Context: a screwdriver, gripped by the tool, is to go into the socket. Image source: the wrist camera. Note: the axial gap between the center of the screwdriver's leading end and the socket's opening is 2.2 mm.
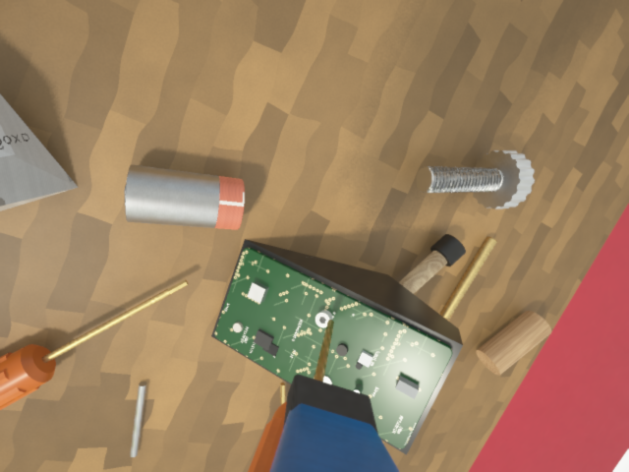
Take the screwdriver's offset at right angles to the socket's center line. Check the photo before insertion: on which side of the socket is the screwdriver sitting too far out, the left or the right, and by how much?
The right, 5 mm
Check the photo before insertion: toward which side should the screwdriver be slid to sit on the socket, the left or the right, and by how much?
The left, 5 mm
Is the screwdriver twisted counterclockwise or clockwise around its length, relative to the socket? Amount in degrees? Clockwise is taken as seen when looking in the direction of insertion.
Unclear from this view: probably between 23° clockwise and 14° counterclockwise. I'd look again from closer, or from another side.
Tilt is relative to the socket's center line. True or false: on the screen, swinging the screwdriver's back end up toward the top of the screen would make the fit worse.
False
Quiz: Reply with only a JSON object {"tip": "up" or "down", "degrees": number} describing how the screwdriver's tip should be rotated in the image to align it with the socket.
{"tip": "down", "degrees": 3}
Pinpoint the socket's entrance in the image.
(322, 320)
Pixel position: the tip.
(330, 322)
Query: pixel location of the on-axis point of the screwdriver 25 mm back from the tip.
(326, 344)
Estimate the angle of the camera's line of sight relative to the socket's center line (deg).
25
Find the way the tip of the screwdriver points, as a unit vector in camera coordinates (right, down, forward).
[0.13, -0.12, 0.98]
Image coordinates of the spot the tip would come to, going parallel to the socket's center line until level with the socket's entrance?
(332, 320)
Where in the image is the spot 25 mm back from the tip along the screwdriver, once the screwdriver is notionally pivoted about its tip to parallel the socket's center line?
(314, 340)
